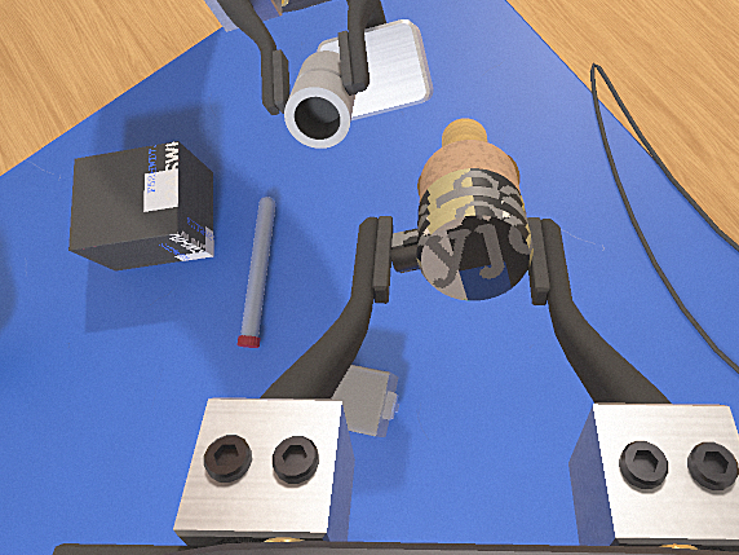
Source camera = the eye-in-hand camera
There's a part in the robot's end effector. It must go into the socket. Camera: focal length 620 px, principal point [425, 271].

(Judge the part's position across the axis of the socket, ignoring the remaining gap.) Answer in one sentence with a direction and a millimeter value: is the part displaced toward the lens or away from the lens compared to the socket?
It is displaced 4 mm toward the lens.

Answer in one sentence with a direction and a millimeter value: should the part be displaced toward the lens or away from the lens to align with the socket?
It should be displaced 4 mm away from the lens.

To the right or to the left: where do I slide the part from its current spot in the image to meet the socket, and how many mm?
To the left, 33 mm

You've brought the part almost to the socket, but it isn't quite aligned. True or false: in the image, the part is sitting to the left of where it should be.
False
